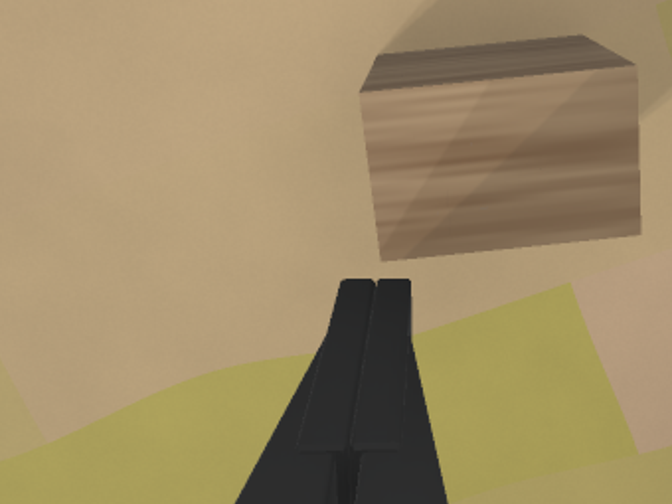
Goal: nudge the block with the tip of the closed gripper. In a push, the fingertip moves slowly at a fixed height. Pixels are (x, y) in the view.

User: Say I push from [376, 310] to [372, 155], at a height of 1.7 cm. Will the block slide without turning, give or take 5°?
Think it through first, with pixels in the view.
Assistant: In the view, it goes mostly up.
The center of mass is at [494, 134]. Projected to the push's height, it's at [495, 139].
The push's line passes left of the center of mass.
Pushing up, left of the center of mass, turns it clockwise.
Answer: No.
